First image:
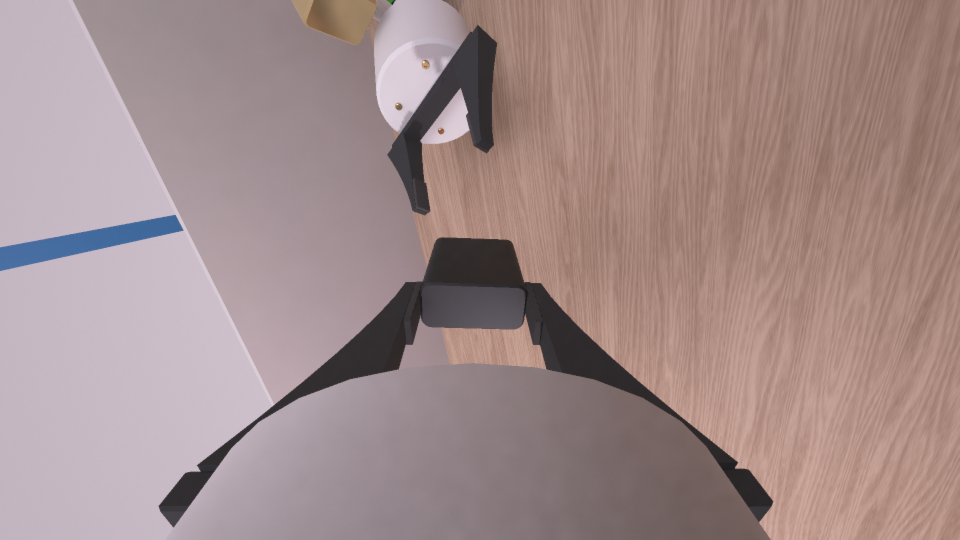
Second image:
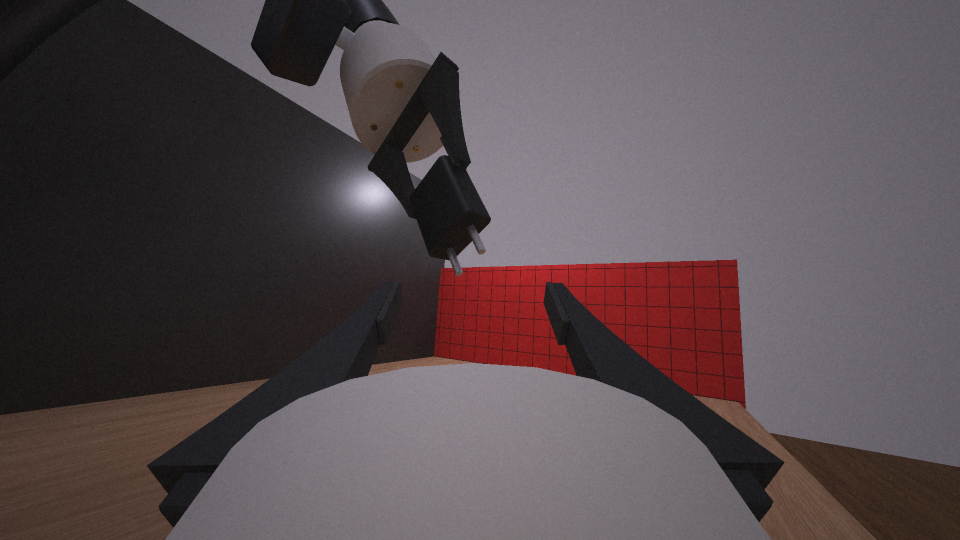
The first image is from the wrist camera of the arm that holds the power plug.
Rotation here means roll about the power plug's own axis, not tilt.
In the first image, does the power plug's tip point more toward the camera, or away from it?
away
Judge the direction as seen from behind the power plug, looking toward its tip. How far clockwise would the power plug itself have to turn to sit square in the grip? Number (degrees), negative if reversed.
-2
